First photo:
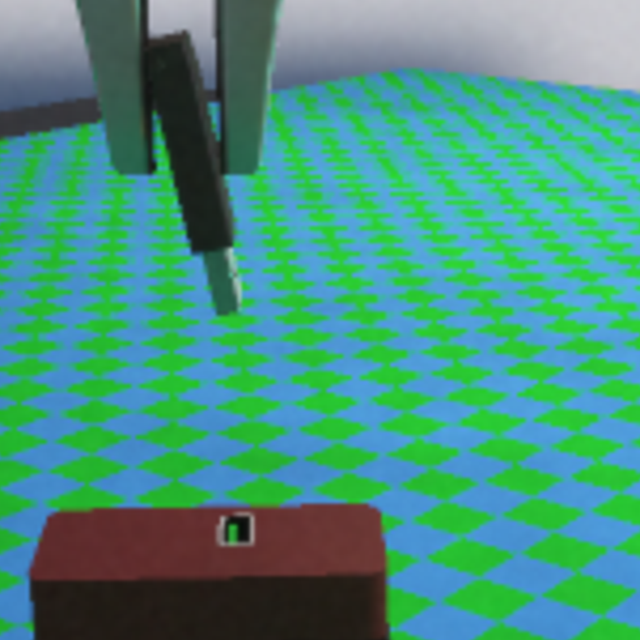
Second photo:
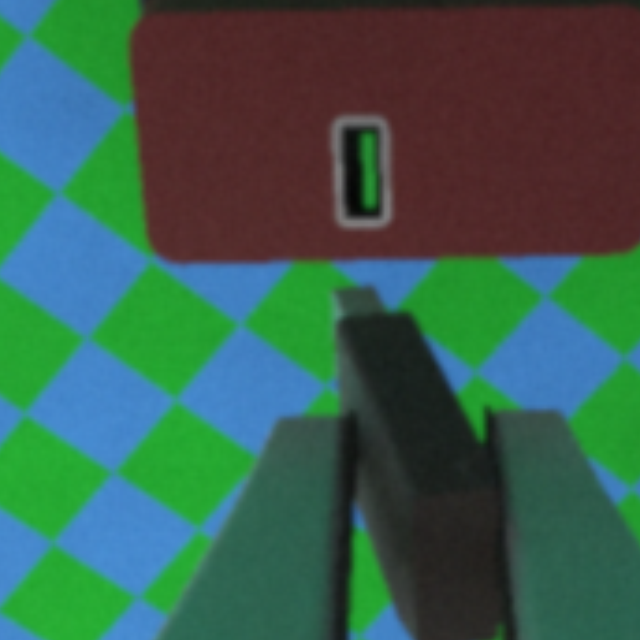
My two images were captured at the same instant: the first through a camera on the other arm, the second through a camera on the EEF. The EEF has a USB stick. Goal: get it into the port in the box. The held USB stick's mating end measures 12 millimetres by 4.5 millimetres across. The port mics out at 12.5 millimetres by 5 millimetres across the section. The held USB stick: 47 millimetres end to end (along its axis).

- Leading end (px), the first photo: (229, 305)
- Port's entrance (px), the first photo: (236, 530)
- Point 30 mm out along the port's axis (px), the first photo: (231, 377)
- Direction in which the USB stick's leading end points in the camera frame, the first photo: [0.19, 0.90, 0.39]
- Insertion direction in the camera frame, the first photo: [0.00, 0.93, 0.37]
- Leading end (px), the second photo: (355, 340)
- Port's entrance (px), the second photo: (362, 172)
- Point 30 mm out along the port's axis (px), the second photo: (356, 260)
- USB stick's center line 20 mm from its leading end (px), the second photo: (391, 422)
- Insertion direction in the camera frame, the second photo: [-0.06, -0.41, 0.91]
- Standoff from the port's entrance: 42.2 mm
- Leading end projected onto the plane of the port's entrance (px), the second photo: (363, 202)
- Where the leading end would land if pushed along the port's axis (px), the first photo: (237, 522)
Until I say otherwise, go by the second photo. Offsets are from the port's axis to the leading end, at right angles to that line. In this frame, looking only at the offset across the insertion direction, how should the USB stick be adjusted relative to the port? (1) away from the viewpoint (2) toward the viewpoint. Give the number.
2
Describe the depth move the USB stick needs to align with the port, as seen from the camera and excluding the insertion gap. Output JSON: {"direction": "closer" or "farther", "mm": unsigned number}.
{"direction": "closer", "mm": 3.9}
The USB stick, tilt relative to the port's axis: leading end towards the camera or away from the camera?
Away
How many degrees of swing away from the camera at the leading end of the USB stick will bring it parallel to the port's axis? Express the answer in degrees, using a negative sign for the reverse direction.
-2
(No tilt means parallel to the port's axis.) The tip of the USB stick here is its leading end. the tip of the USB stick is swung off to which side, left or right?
left
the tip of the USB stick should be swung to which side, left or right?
right
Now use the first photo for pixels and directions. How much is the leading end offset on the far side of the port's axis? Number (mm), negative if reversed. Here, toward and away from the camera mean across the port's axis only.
3.9
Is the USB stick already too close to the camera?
No
